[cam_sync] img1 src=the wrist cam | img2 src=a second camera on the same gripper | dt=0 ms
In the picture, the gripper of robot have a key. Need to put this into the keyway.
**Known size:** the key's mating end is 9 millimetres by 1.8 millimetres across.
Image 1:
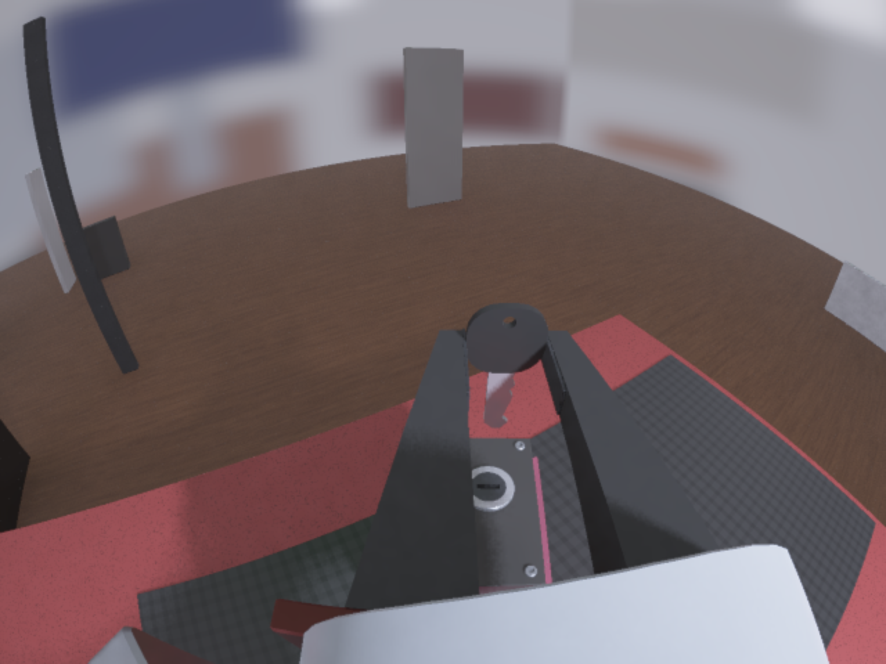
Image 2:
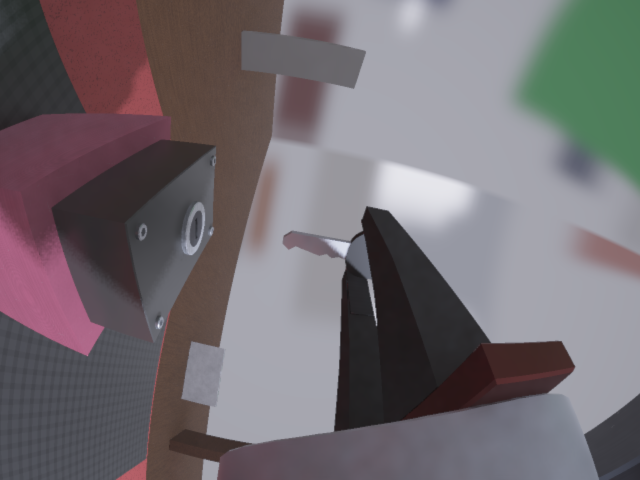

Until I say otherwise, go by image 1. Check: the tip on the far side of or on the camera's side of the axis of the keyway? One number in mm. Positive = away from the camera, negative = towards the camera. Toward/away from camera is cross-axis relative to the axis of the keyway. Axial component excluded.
+3
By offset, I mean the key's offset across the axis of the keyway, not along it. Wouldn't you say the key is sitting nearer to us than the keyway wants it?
No
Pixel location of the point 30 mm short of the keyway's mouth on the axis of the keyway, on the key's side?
[495, 442]
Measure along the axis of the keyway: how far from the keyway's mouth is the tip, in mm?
36 mm
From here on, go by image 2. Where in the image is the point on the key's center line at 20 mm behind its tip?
[331, 248]
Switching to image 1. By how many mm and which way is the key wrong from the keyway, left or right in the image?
1 mm left
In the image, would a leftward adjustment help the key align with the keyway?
No
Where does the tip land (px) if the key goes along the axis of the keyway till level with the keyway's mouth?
[487, 480]
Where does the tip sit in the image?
[495, 426]
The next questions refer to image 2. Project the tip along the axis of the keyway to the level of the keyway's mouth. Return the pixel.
[198, 224]
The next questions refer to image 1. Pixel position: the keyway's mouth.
[488, 486]
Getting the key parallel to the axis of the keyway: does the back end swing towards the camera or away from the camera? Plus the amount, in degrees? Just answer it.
0 degrees
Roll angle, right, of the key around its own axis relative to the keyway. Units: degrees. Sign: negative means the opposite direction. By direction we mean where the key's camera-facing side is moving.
+3
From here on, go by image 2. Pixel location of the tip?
[282, 239]
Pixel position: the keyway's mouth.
[196, 228]
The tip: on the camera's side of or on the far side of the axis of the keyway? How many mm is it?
2 mm to the far side
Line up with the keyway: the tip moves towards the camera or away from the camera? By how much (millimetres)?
2 mm towards
